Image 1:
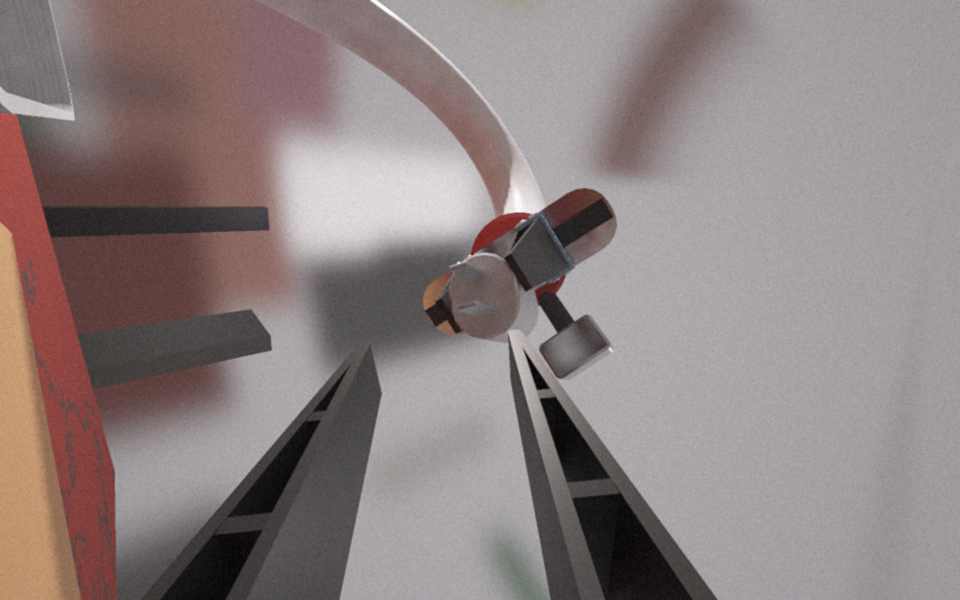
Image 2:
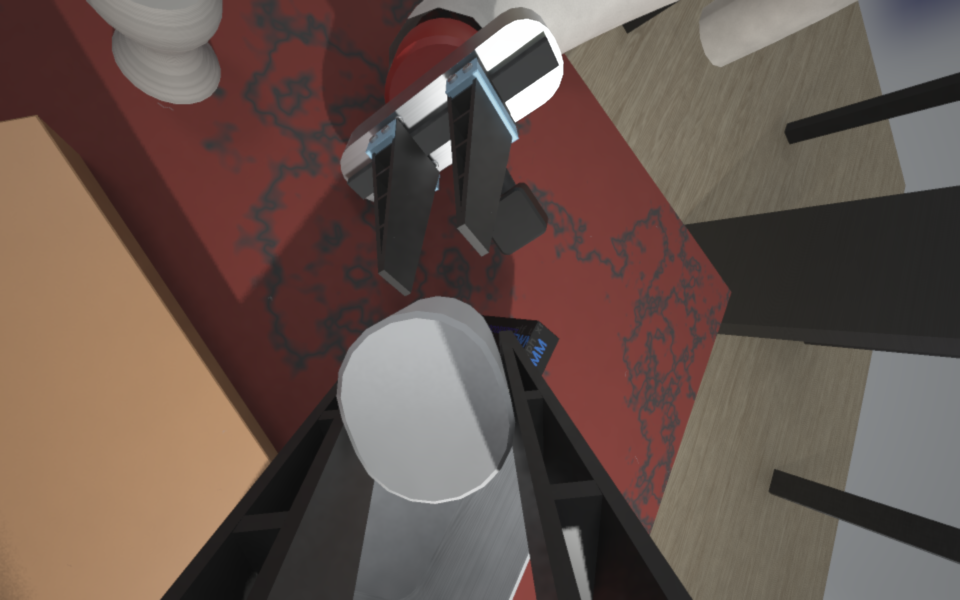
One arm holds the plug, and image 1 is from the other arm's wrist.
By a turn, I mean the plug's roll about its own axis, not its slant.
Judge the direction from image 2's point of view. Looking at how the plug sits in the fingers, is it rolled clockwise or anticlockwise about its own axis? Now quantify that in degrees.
Anticlockwise, 15°

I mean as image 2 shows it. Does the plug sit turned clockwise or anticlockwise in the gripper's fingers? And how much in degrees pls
Anticlockwise, 15°
